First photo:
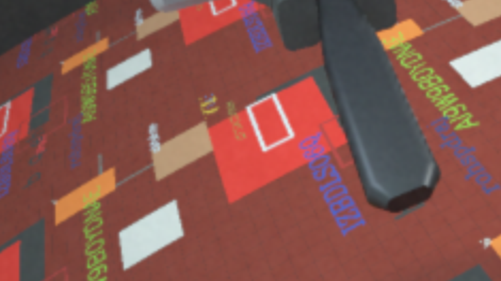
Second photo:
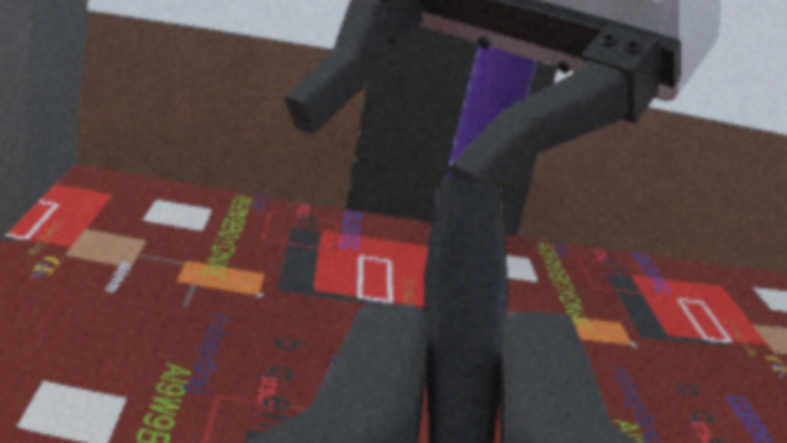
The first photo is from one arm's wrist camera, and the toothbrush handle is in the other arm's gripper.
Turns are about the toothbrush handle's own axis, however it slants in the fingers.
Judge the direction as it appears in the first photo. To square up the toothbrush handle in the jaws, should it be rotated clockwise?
yes
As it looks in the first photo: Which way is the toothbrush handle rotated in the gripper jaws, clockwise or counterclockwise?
counterclockwise
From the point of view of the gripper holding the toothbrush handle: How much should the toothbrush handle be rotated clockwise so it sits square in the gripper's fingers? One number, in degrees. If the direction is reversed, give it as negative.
-9
